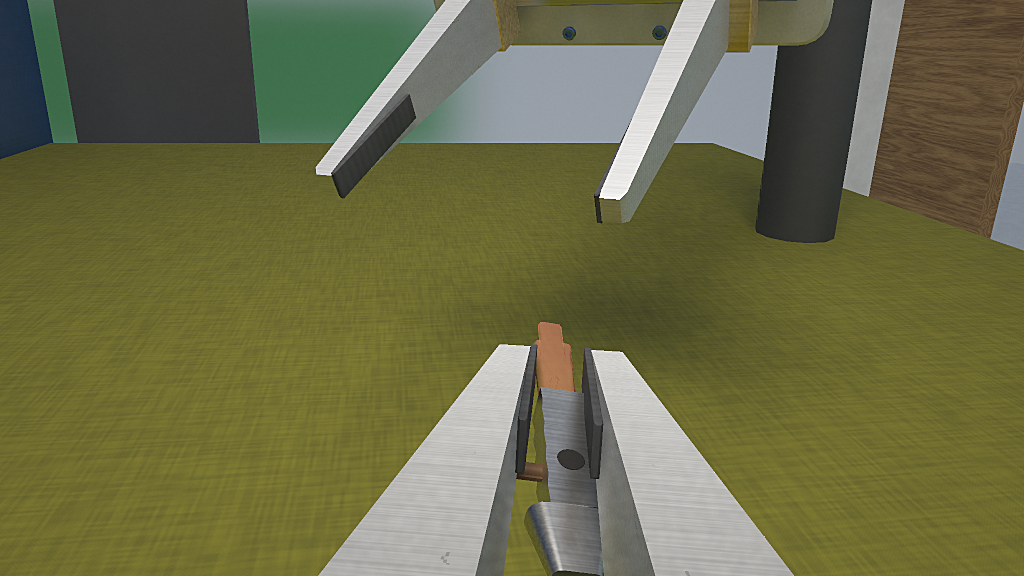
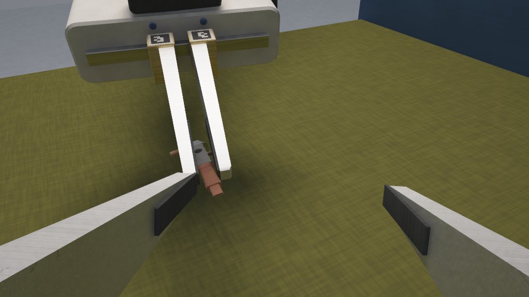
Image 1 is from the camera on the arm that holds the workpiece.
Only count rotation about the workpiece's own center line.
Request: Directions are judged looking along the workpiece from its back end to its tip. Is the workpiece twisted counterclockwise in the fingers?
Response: No
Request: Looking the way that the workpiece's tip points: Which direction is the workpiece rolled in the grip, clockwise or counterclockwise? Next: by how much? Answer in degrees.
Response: Clockwise, 9 degrees
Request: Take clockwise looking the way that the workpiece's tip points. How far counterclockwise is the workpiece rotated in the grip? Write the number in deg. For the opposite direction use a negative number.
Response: -9
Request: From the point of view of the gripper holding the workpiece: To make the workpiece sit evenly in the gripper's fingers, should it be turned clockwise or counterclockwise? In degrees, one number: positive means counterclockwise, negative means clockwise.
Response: 9
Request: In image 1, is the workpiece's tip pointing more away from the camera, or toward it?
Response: Away
